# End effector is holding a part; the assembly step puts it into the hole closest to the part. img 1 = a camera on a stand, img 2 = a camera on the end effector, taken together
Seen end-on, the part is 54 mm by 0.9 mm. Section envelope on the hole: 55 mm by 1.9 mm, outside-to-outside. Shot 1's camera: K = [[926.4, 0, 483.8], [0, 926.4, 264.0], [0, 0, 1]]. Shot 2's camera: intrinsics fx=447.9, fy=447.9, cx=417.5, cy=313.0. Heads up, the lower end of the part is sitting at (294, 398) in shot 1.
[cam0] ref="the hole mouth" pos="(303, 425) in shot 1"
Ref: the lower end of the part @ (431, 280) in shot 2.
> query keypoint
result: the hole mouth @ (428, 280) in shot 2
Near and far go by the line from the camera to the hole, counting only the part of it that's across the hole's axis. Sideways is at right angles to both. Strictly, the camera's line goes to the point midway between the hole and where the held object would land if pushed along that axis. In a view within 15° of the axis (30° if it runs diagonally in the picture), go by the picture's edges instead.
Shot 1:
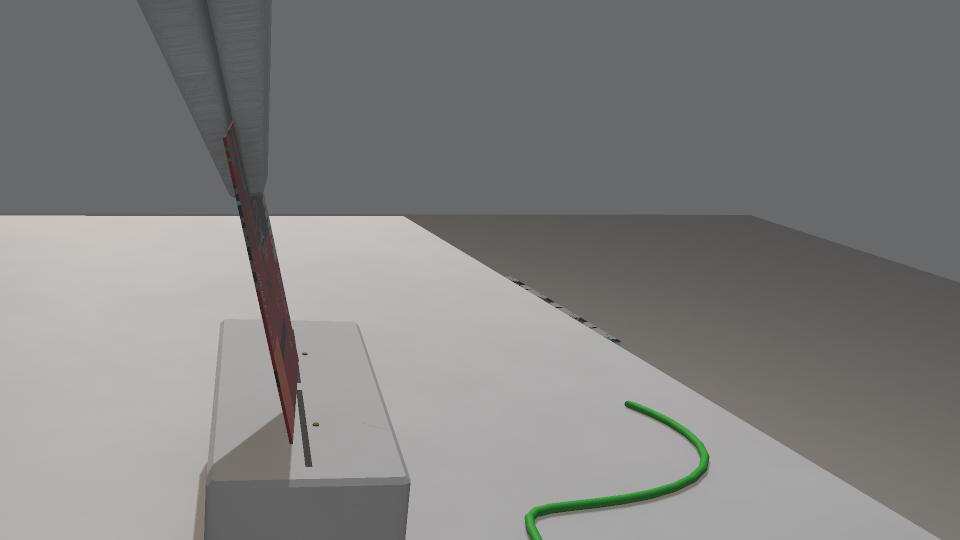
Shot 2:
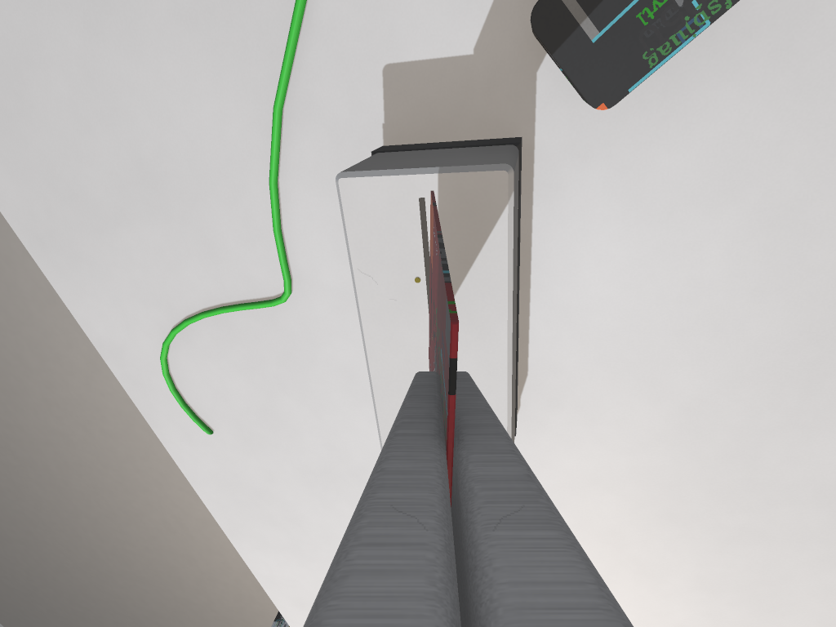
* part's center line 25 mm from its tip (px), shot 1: (278, 323)
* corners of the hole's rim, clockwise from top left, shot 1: (296, 390), (302, 390), (312, 466), (305, 466)
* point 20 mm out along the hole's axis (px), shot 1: (307, 364)
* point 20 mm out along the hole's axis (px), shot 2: (414, 307)
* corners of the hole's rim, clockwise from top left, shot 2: (418, 199), (424, 199), (437, 348), (431, 348)
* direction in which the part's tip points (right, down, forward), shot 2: [0.00, -0.42, 0.91]
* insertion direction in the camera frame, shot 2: [0.23, -0.47, 0.85]
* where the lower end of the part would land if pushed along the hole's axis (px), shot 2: (437, 266)
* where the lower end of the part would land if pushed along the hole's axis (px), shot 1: (292, 431)
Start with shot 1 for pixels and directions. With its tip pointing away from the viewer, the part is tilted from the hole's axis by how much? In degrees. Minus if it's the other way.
3.9
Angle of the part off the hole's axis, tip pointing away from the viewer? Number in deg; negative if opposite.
3.9
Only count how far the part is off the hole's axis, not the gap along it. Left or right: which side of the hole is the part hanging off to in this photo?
left
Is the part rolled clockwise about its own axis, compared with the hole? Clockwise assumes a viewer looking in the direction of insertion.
yes
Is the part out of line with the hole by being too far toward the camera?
Yes
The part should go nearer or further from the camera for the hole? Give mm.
Further, 5.0 mm.
